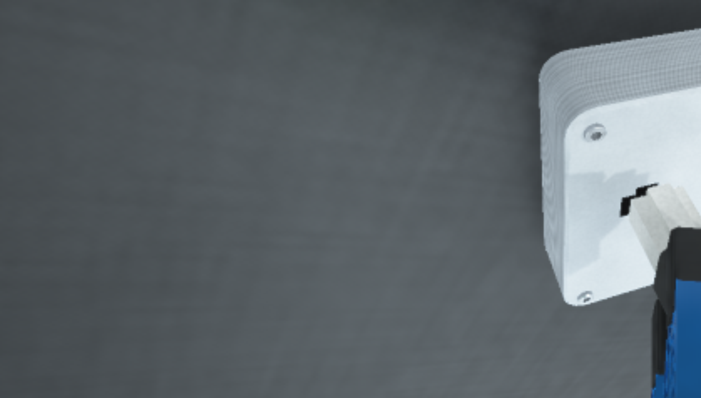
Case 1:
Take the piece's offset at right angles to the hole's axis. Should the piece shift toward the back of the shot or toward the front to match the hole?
Toward the back
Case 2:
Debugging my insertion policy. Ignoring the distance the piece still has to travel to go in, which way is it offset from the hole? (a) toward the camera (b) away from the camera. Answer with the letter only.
a
